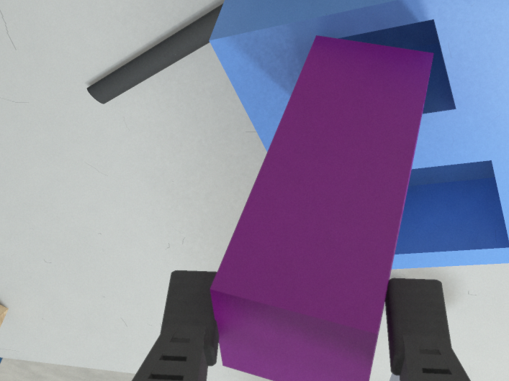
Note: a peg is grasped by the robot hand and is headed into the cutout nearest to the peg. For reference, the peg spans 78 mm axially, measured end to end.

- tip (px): [368, 88]
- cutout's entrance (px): [386, 76]
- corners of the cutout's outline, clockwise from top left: [314, 42], [433, 19], [456, 109], [347, 124]
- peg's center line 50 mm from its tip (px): [325, 233]
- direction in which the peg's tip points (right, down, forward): [0.31, -0.67, 0.67]
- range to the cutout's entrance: 17.8 cm
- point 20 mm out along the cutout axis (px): [383, 128]
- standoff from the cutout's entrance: 2.1 mm
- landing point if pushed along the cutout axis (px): [369, 83]

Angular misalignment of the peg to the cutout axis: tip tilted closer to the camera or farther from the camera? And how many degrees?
farther, 0.7°

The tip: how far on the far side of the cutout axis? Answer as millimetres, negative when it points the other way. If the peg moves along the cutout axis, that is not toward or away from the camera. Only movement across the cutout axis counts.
2.7

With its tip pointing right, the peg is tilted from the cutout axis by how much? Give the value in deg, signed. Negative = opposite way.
7.1

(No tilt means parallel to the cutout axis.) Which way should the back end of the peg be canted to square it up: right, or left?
It should be canted right.

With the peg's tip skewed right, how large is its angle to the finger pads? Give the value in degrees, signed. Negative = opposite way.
14.0

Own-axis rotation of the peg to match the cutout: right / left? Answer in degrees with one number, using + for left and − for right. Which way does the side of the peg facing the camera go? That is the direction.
19.2
